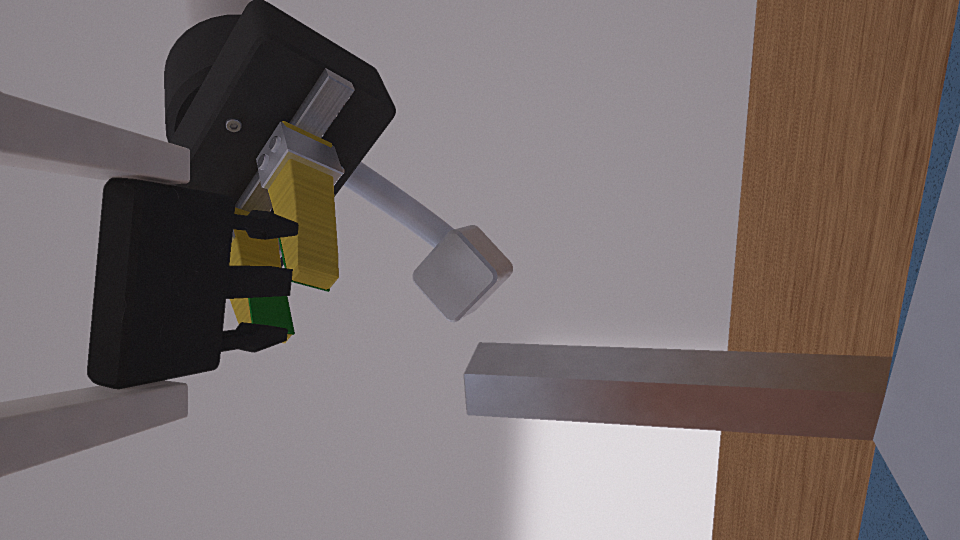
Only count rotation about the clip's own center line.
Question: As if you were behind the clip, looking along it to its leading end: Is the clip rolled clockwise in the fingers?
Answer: yes
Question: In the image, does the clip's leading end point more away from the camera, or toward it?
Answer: away
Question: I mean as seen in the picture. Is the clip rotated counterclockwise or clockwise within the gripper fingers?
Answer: clockwise
